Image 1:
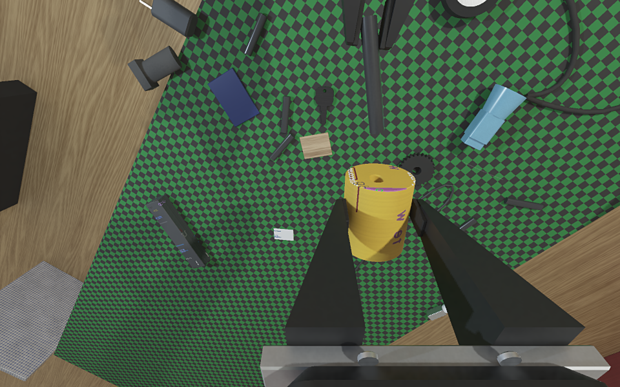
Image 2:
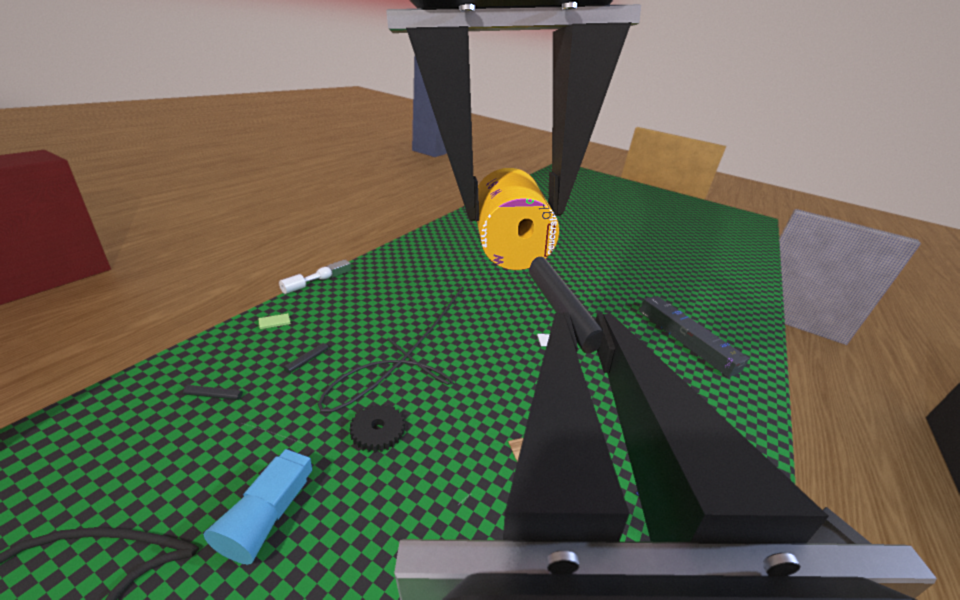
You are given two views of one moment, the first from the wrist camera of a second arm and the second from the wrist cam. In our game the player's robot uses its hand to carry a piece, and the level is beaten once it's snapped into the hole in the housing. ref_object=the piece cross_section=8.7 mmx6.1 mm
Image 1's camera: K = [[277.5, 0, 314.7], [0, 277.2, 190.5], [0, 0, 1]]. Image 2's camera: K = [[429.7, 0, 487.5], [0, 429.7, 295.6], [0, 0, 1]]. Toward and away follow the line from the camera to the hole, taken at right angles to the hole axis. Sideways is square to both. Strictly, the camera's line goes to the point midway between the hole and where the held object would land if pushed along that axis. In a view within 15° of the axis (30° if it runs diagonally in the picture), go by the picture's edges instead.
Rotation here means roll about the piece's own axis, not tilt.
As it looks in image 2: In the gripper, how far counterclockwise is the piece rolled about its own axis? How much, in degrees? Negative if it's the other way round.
-17.1
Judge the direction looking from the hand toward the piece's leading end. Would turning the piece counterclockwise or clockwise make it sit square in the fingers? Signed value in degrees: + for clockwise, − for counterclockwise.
-17.1
